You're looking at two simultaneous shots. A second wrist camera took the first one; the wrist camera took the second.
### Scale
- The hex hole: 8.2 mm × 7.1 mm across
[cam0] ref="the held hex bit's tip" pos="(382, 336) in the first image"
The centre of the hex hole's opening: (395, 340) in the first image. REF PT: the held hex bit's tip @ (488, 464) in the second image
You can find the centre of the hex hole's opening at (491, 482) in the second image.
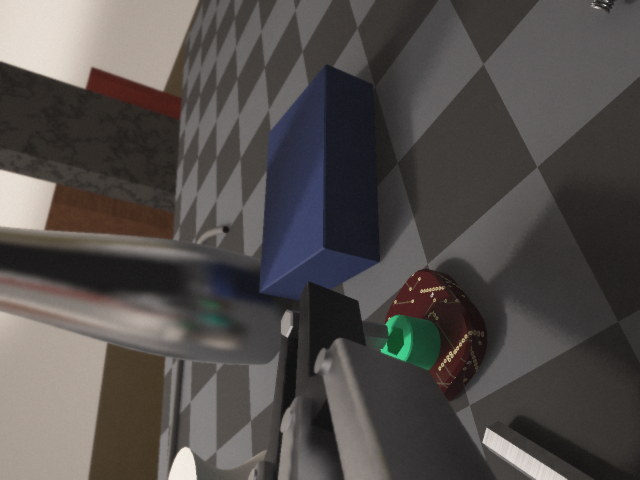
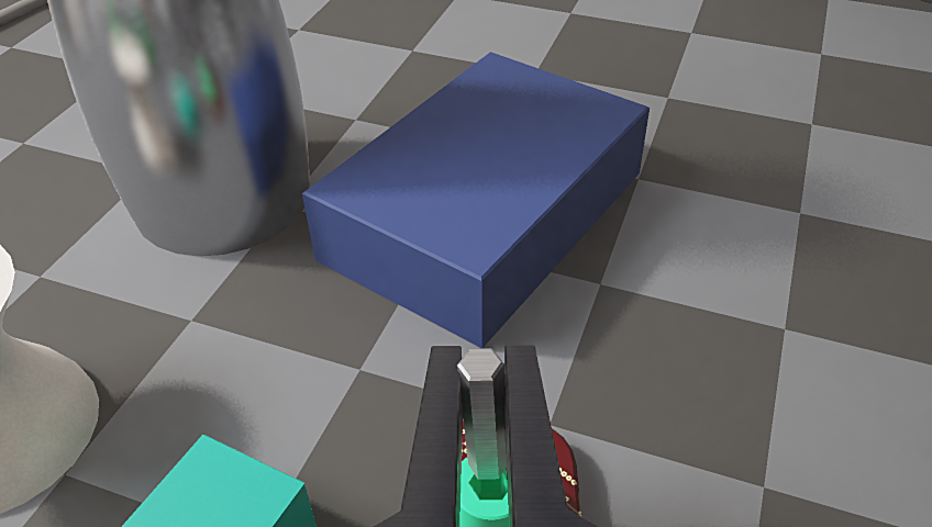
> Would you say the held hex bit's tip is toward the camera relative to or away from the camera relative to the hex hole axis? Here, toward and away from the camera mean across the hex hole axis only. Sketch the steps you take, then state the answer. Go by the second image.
The second image: tip at (488, 464), hex hole at (491, 482)
The first image: tip at (382, 336), hex hole at (395, 340)
Let g be the gap along the axis, d the offset away from the second image's camera, and s the offset to the right in the second image
s ≈ -0.6 mm
In the second image it looks 3.3 mm out along the axis: 0.52 g + 0.86 d = 3.3
In the first image it looks 3.7 mm out along the axis: 0.8 g + 0.47 d - 0.37 s = 3.7
Solving: g = 3.2 mm, d = 1.9 mm
Answer: Away
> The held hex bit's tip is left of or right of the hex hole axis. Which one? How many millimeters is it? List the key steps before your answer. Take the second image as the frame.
Tip at (488, 464), hex hole at (491, 482)
Gap along the axis ≈ 3.2 mm
Pushed straight in, it lands at (488, 474)
Its miss has a component of 3.0 px left
Scale that way ≈ 5.19 px/mm
Offset = 3.0 / 5.19 = 0.6 mm
Answer: Left, 0.6 mm
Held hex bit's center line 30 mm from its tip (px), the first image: (288, 323)
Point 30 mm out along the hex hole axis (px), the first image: (303, 325)
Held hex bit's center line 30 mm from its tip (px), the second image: (480, 365)
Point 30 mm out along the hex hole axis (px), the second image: (491, 386)
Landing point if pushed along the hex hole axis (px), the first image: (391, 337)
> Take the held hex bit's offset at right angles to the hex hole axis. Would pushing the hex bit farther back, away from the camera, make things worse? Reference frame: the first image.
Yes
